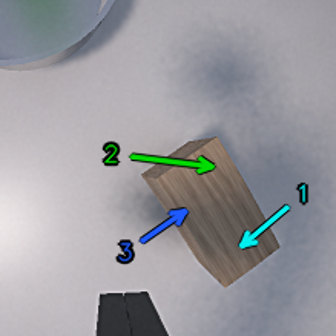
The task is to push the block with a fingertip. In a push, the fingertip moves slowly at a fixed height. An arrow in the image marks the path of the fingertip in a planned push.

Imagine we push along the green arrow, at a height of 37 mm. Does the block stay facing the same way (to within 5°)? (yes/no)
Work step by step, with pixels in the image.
The push goes from [132, 156] to [211, 166].
In the image, it goes mostly right.
The center of mass is at [206, 207]. Projected to the push's height, it's at [211, 209].
The push's line passes above the center of mass.
Pushing right, above the center of mass, turns it clockwise.
Answer: no
